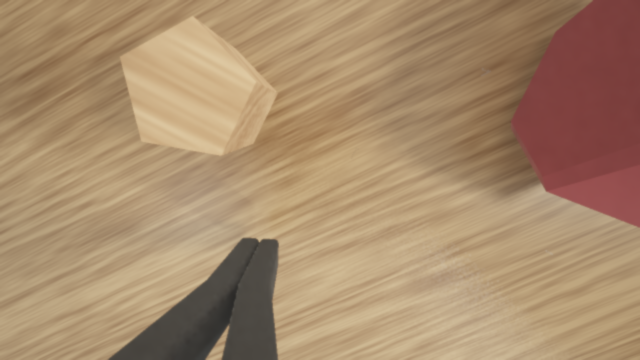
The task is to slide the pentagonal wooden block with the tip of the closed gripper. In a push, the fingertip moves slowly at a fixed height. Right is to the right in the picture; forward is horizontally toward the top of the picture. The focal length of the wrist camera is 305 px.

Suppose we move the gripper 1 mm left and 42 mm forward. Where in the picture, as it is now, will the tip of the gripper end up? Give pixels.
[250, 131]

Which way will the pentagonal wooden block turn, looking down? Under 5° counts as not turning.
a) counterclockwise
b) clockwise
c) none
a

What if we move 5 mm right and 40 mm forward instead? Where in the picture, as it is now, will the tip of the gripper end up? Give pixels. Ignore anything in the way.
[268, 138]
